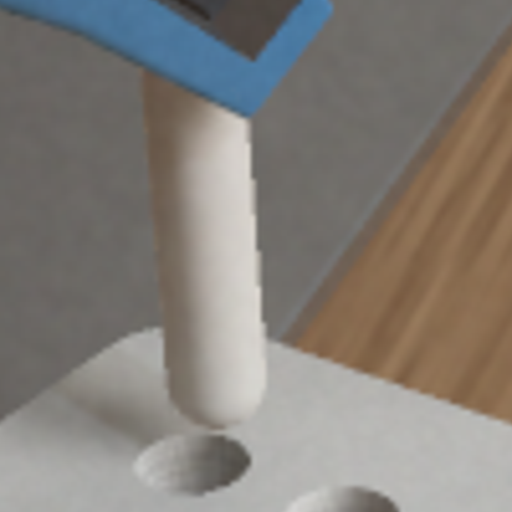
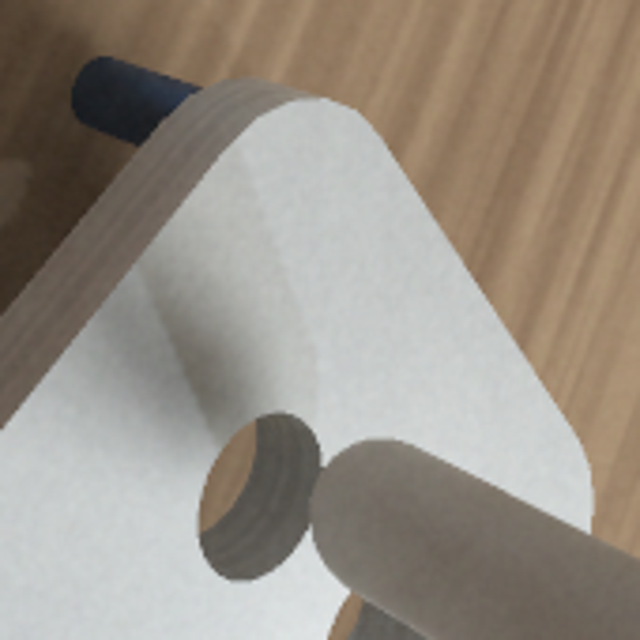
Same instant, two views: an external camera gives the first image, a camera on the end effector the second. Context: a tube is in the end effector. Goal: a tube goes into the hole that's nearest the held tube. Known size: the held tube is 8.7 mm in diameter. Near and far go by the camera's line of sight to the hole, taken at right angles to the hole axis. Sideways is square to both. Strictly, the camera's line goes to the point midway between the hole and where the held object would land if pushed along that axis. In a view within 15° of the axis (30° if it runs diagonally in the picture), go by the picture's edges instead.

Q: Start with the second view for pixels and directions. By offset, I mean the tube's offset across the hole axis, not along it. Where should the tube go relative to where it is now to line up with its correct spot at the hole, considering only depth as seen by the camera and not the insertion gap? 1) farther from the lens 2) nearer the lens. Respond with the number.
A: 2
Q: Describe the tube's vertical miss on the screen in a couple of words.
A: Too far up
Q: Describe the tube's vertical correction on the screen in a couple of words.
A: Move it down
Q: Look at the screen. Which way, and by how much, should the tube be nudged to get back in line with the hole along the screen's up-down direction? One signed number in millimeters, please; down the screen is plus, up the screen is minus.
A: +2.4 mm
